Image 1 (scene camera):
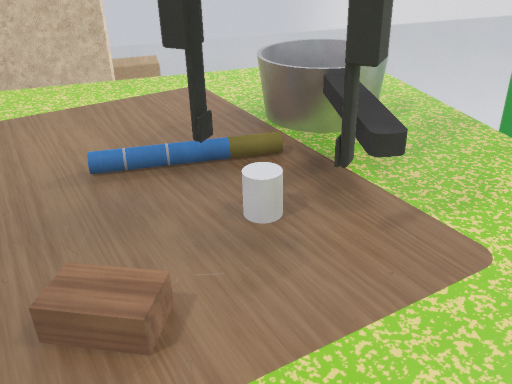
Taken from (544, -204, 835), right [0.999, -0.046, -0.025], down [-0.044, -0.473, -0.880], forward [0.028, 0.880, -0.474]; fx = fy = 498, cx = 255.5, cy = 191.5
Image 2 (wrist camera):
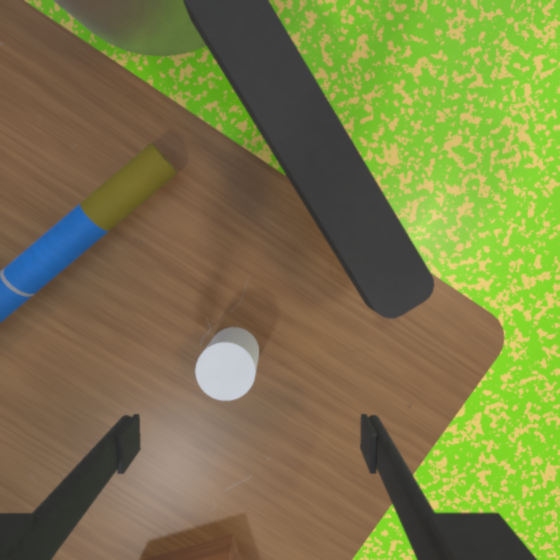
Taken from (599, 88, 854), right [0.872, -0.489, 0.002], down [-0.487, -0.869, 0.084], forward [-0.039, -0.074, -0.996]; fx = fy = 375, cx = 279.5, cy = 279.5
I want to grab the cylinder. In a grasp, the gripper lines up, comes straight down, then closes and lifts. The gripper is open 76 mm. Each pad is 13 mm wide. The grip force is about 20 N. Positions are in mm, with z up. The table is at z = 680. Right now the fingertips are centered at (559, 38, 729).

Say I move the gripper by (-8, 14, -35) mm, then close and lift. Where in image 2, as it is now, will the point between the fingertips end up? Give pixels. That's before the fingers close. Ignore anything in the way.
(224, 375)

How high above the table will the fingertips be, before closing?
15 mm

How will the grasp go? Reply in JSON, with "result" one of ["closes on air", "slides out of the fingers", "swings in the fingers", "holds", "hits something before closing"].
{"result": "holds"}

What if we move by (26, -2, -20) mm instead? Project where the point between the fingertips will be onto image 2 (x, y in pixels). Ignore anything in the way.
(313, 380)

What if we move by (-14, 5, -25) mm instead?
(219, 407)

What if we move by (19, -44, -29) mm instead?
(345, 464)

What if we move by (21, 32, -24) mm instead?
(260, 310)

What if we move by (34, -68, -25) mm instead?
(405, 501)

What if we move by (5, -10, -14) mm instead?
(276, 429)
